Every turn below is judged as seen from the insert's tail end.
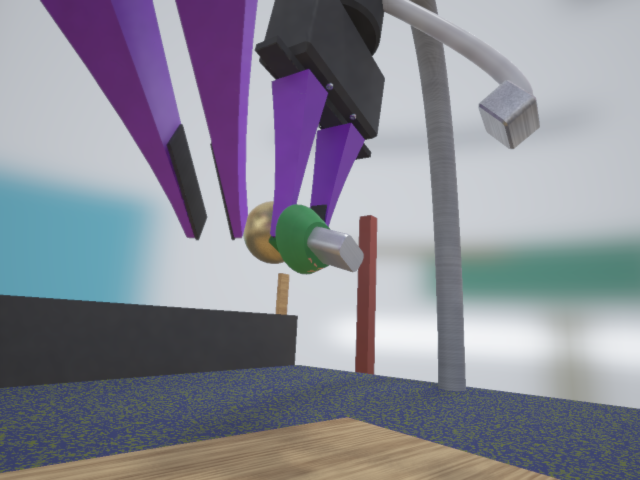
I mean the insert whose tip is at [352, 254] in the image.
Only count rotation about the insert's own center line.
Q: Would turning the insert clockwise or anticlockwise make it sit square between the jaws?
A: Clockwise
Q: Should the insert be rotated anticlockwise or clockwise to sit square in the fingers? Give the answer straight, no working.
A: Clockwise
